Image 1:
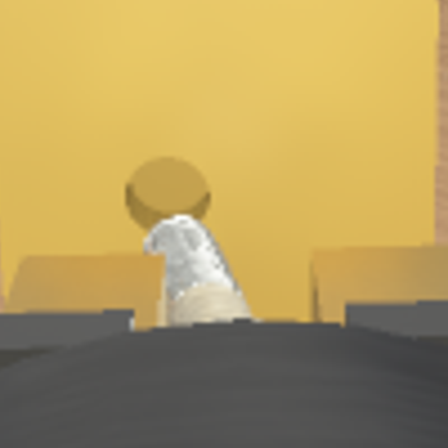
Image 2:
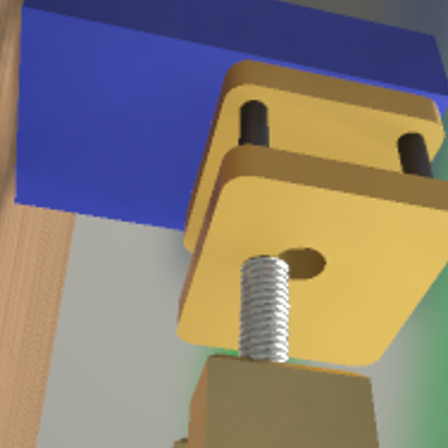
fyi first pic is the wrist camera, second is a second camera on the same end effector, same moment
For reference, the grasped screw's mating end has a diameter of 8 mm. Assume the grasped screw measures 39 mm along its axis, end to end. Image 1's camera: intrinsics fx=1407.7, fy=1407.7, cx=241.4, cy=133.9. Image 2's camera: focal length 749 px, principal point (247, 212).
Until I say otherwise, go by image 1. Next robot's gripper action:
Tilt the grasped screw's rear end 10.1° to the left and 2.2° further from the camera, pivoting on its tip. Move the grasped screw 1.7 mm to the left and 5.5 mm nearer to the camera. Then push it straight in.
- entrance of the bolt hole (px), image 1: (167, 197)
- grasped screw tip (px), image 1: (178, 250)
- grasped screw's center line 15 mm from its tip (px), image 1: (202, 307)
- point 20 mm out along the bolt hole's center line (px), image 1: (159, 273)
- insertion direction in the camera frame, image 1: [-0.01, -0.30, 0.95]
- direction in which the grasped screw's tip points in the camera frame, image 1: [-0.19, -0.28, 0.94]
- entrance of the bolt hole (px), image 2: (299, 264)
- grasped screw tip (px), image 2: (265, 266)
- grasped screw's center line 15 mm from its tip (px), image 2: (263, 351)
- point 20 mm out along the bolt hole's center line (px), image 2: (306, 369)
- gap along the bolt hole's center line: 0.8 mm
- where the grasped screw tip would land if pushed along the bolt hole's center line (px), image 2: (265, 262)
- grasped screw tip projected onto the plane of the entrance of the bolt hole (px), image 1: (178, 247)
